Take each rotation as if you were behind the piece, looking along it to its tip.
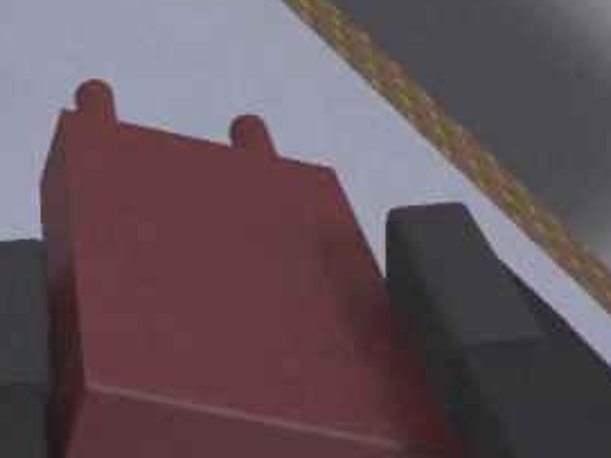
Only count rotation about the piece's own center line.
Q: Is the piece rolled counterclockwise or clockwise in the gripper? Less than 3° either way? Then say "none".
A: clockwise

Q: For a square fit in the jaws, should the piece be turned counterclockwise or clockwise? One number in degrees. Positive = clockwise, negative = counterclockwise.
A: -19
